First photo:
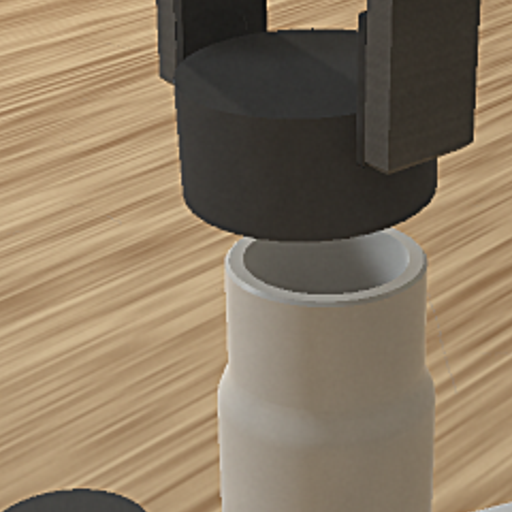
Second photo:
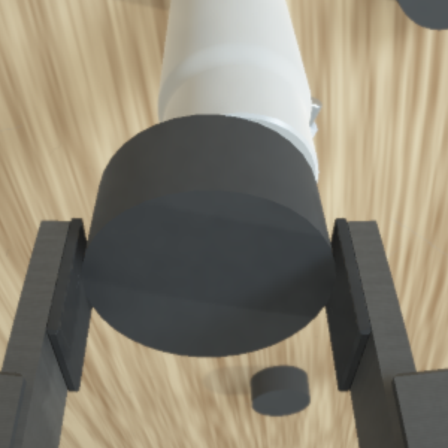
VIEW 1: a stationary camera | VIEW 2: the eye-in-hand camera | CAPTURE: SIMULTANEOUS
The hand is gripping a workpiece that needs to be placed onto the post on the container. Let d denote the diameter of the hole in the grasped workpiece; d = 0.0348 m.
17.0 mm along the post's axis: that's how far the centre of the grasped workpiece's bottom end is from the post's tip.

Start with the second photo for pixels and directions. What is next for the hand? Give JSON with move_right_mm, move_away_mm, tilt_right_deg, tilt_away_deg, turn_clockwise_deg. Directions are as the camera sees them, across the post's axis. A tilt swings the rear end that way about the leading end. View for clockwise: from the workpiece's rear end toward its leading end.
{"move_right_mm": 6.0, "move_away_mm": 9.2, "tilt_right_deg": 0, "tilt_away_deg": 2, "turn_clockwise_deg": 0}
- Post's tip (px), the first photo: [326, 256]
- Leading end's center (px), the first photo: [310, 187]
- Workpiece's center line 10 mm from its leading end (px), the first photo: [307, 126]
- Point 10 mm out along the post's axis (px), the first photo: [326, 201]
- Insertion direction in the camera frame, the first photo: [-0.01, 0.90, 0.44]
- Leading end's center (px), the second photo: [208, 206]
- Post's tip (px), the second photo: [238, 181]
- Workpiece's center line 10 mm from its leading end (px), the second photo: [208, 246]
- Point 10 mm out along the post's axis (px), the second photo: [241, 214]
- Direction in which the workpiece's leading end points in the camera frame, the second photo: [-0.01, -0.52, 0.85]
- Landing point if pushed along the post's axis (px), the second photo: [208, 147]
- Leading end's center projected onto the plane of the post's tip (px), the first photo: [311, 286]
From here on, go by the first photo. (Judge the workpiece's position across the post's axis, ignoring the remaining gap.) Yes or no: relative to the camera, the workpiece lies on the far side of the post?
No
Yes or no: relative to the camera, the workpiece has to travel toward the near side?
No
